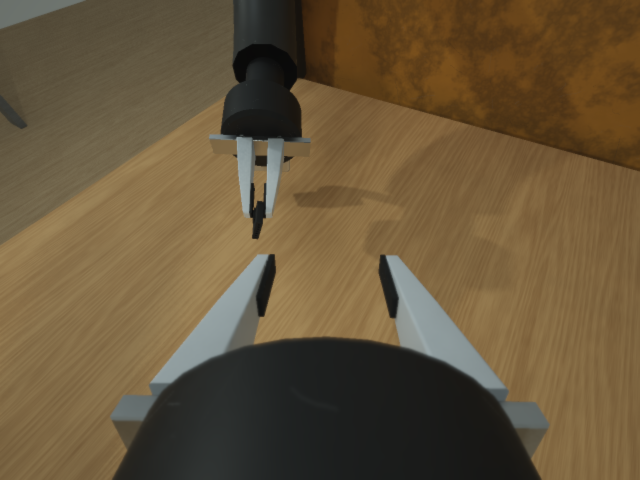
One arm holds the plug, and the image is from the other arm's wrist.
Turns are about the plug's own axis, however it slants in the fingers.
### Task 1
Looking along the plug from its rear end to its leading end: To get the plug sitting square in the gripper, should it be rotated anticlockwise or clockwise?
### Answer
Clockwise

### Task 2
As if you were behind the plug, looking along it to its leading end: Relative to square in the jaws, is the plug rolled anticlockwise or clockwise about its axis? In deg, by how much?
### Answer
13 degrees anticlockwise

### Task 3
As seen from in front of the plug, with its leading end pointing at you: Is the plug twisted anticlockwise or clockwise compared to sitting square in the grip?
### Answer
Clockwise
